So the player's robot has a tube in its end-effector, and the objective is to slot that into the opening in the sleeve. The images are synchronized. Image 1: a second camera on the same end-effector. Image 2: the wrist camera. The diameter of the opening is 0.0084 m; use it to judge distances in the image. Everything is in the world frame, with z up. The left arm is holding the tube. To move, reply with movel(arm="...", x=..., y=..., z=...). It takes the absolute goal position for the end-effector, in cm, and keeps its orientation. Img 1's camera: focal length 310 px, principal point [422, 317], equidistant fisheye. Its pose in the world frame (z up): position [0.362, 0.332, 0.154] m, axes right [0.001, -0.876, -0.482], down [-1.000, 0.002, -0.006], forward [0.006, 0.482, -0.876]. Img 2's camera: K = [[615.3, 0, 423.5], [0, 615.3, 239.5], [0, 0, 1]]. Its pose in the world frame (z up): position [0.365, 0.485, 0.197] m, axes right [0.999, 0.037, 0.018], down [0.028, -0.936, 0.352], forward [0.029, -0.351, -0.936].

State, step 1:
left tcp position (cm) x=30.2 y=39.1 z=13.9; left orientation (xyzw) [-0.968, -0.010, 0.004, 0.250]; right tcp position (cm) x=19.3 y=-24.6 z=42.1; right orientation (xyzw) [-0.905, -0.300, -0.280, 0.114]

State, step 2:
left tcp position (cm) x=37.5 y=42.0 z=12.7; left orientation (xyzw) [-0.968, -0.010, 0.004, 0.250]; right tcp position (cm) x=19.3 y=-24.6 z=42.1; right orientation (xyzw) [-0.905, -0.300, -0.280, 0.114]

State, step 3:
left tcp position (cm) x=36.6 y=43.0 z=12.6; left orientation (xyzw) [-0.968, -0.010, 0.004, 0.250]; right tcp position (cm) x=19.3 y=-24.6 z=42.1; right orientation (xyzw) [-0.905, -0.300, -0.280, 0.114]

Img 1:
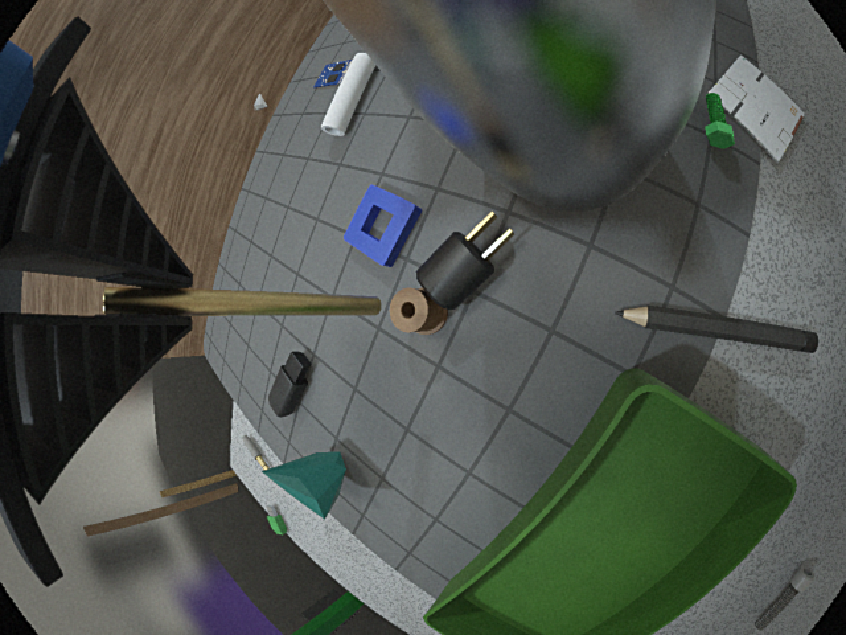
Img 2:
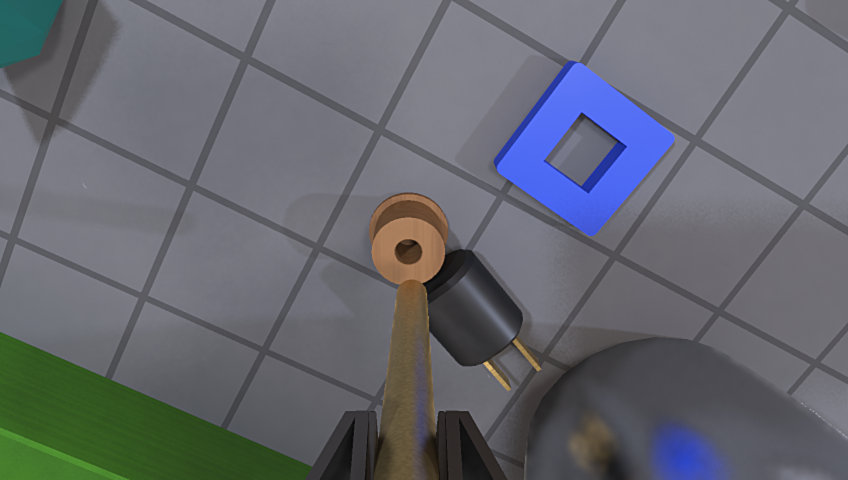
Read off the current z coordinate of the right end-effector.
42.1 cm

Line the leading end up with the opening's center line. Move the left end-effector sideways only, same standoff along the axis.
movel(arm="left", x=36.5, y=43.1, z=12.6)

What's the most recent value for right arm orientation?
[-0.905, -0.300, -0.280, 0.114]
